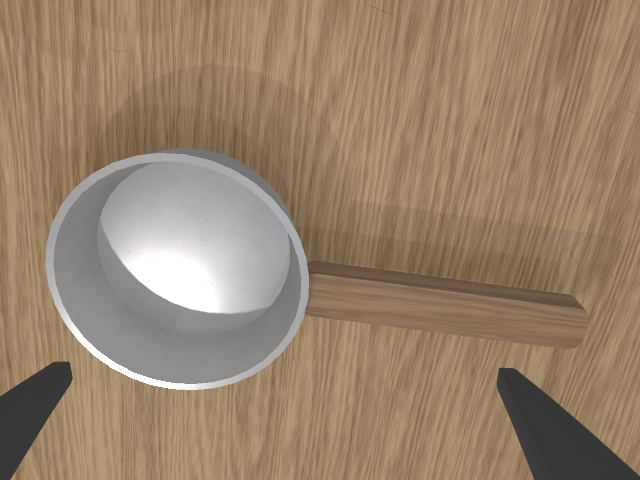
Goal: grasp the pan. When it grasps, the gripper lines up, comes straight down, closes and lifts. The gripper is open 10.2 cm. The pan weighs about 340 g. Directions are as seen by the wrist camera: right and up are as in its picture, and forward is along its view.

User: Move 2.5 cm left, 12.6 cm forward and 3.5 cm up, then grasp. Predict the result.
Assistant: It swings in the fingers, since they grip too far from its center of mass.

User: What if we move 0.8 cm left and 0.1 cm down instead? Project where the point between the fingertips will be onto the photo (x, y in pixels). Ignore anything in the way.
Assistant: [250, 379]

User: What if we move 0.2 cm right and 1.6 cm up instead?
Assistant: [293, 306]

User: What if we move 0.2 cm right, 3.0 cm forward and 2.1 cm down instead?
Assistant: [298, 423]

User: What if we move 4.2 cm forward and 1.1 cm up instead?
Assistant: [291, 308]

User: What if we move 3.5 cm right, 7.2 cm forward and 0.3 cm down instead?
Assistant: [392, 337]

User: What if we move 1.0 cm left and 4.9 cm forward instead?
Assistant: [262, 338]

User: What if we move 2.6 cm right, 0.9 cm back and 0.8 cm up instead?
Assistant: [398, 348]
